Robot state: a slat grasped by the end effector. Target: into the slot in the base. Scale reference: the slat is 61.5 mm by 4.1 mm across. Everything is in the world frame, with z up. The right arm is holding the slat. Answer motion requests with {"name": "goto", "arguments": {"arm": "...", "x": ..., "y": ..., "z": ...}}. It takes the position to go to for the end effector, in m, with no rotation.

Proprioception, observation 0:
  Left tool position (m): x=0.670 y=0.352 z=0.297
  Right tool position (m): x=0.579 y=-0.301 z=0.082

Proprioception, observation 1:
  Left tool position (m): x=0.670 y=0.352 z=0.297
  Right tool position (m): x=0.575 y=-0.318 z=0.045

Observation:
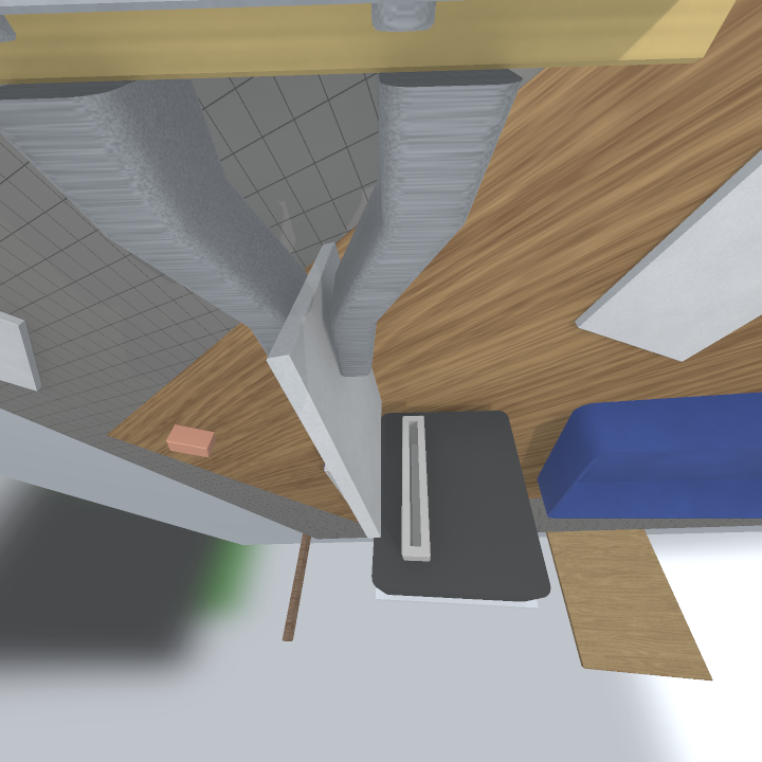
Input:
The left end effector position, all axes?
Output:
x=0.670 y=0.352 z=0.297

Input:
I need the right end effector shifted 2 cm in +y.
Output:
{"name": "goto", "arguments": {"arm": "right", "x": 0.575, "y": -0.298, "z": 0.045}}
